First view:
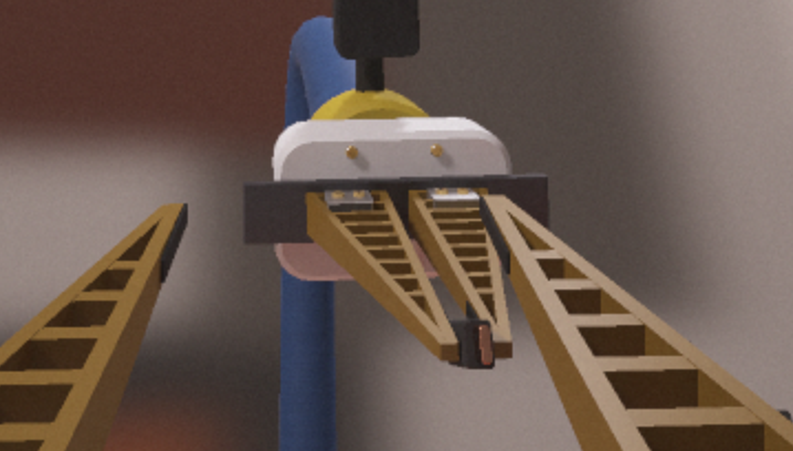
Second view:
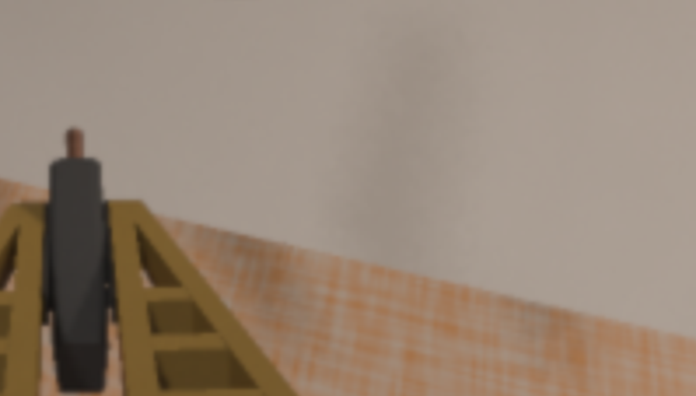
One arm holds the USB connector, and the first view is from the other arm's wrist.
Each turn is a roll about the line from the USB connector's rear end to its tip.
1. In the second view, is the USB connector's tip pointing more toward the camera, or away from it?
away
